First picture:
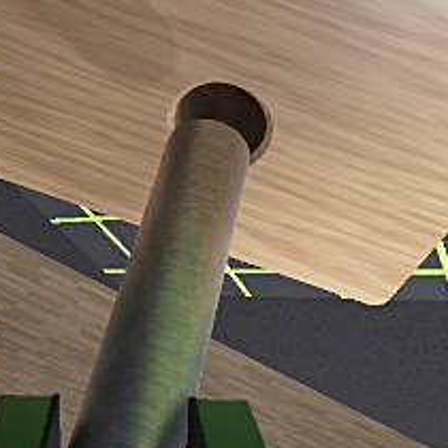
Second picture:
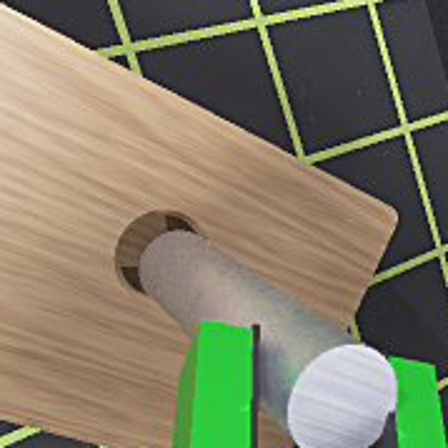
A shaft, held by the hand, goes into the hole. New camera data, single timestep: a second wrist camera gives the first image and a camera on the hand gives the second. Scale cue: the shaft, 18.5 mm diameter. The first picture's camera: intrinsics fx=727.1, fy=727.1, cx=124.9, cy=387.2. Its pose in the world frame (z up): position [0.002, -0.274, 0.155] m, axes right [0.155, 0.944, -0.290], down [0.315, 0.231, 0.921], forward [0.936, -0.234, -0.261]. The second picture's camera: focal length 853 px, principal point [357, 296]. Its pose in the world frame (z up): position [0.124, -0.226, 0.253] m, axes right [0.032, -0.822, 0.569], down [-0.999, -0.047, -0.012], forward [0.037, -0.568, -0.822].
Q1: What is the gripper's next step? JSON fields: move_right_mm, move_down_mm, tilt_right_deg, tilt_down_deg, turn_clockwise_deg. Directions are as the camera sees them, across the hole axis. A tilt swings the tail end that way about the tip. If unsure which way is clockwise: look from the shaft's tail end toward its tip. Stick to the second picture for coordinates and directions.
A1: {"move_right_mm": -0.6, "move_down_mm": -0.5, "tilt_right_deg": 0, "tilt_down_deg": 0, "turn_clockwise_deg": 0}
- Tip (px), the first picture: [207, 155]
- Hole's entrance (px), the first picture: [218, 128]
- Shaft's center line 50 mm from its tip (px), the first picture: [157, 335]
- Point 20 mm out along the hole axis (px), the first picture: [202, 188]
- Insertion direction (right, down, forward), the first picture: [0.24, -0.81, 0.53]
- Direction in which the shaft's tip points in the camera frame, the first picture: [0.24, -0.82, 0.53]
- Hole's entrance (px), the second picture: [163, 257]
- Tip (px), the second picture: [177, 268]
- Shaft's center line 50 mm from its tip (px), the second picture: [253, 330]
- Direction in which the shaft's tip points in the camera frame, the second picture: [-0.46, -0.26, 0.85]
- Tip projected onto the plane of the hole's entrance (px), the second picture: [166, 259]
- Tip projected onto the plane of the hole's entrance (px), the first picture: [215, 127]
